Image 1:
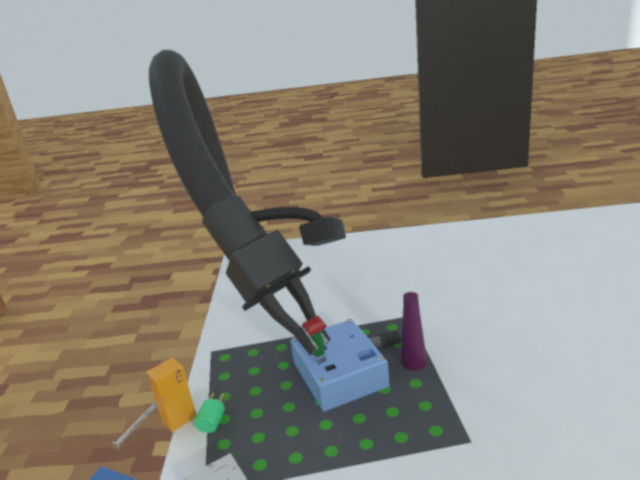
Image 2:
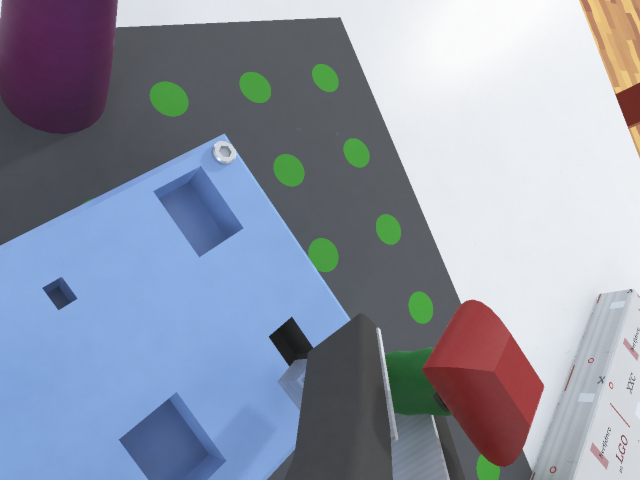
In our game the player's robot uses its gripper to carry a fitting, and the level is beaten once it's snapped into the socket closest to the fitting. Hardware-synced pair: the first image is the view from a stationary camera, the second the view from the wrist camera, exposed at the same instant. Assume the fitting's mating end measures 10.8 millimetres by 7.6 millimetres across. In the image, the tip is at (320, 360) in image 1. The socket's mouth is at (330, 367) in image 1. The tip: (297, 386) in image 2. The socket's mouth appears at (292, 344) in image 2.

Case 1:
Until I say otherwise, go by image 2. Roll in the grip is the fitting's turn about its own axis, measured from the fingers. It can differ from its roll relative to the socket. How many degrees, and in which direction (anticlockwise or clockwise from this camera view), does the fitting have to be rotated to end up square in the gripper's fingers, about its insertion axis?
12°, anticlockwise
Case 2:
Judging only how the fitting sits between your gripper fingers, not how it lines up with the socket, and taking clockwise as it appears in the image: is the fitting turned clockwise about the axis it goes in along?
Yes
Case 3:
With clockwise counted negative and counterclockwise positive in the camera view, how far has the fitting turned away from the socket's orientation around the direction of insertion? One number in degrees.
+5°
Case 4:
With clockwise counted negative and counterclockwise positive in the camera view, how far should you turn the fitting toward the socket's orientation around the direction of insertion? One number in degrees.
-5°
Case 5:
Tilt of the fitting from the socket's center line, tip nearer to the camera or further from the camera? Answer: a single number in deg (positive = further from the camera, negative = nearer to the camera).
-8
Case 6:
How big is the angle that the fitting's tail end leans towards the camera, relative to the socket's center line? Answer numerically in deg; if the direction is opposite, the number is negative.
-8
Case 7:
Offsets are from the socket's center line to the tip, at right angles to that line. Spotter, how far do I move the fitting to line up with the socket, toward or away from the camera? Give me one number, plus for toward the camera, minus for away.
-3 mm
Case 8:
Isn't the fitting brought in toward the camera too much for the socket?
Yes
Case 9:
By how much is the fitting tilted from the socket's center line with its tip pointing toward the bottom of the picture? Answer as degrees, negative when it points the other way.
+1
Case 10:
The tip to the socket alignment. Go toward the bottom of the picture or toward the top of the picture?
Up
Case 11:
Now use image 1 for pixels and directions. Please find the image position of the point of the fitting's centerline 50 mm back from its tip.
(314, 329)
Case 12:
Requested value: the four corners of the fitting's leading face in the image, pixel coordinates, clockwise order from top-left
(315, 360), (323, 356), (326, 360), (318, 364)
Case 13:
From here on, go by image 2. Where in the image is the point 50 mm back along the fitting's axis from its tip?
(457, 380)
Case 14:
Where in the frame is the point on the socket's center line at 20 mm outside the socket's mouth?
(330, 339)
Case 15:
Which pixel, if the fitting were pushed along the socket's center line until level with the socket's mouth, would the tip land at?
(286, 386)
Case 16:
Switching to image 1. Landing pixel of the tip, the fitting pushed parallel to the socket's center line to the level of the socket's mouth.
(321, 365)
